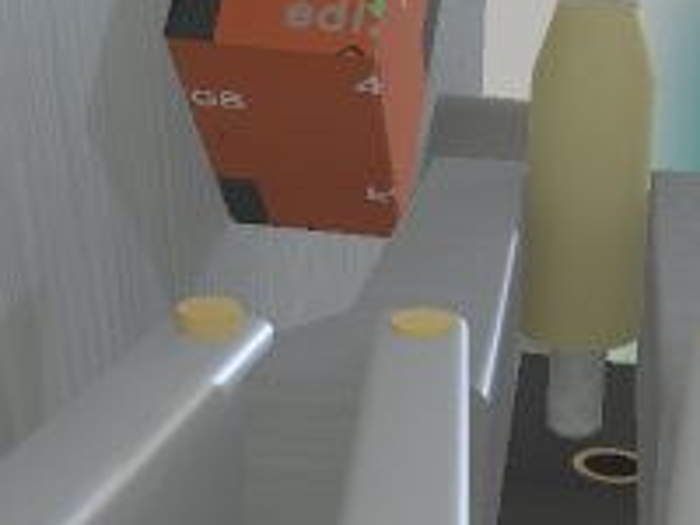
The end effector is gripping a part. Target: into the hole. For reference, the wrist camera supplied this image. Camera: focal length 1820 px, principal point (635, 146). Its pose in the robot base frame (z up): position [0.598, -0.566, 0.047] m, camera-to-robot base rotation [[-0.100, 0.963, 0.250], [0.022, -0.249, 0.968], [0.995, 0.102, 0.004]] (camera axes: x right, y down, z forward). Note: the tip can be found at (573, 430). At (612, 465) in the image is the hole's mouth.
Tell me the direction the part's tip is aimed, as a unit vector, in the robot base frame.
[1.00, 0.01, 0.03]
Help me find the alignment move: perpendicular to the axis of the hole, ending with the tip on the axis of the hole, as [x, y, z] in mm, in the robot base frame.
[0.0, -0.1, 4.3]
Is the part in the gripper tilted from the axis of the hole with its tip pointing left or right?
Right
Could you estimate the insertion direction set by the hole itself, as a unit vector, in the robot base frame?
[1.00, 0.00, 0.00]
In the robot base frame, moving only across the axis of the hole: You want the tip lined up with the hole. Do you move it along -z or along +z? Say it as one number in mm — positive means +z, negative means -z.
4
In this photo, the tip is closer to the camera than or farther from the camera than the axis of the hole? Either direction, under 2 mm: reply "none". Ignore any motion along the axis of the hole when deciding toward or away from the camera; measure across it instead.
none
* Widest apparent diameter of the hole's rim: 59 px
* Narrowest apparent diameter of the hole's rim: 25 px
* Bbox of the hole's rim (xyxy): [583, 452, 641, 478]
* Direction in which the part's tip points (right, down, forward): [-0.06, 0.96, 0.26]
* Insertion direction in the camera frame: [-0.10, 0.96, 0.25]
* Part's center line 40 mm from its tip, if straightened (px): (611, 44)
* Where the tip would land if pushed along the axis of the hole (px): (570, 460)
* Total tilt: 2°
